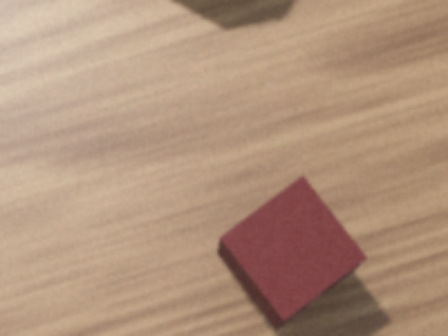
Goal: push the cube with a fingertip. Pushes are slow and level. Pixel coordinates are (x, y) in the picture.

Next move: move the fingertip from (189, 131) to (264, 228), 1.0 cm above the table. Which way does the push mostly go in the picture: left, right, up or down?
down

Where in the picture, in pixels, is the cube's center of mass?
(289, 255)

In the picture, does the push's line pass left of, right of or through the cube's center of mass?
Through it

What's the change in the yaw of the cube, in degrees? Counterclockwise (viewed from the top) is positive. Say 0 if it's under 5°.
0
